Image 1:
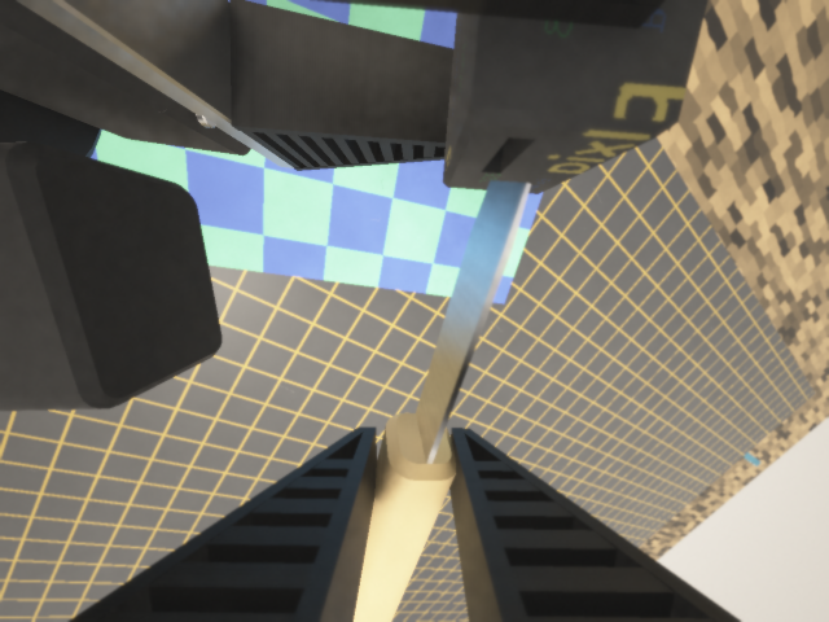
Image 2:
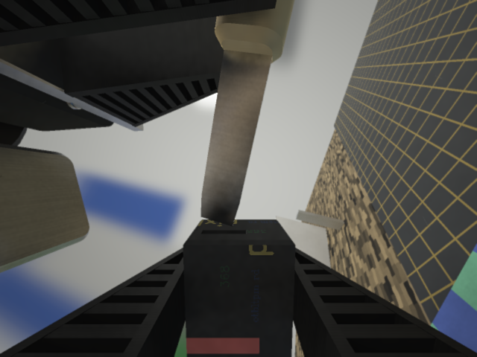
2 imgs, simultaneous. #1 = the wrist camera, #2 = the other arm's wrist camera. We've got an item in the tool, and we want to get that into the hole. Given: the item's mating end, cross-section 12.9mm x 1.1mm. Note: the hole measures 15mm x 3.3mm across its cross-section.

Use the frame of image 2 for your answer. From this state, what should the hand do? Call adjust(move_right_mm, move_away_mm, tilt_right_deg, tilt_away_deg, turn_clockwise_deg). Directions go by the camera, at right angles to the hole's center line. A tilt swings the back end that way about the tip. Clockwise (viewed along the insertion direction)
adjust(2.5, -0.7, -10, 11, -12)
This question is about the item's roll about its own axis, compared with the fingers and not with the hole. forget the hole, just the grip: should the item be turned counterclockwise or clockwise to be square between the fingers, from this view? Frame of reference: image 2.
counterclockwise
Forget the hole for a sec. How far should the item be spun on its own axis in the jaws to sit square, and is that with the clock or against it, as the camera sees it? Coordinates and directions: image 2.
10 degrees against the clock
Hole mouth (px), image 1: (503, 158)
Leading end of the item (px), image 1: (508, 182)
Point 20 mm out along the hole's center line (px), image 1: (486, 296)
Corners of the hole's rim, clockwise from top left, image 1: (508, 137), (536, 139), (500, 173), (480, 172)
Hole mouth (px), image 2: (224, 232)
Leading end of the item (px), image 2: (216, 221)
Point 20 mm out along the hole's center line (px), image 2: (223, 172)
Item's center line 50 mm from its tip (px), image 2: (248, 50)
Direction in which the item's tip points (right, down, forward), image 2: [-0.20, 0.95, 0.25]
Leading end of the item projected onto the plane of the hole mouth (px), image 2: (216, 231)
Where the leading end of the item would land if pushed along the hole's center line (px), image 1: (512, 152)
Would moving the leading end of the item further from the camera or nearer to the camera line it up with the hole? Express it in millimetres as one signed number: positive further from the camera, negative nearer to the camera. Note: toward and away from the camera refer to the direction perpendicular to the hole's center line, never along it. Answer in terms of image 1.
2.4
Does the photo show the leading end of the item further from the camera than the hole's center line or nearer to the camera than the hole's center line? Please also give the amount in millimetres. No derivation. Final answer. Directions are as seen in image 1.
Nearer, 2.4 mm
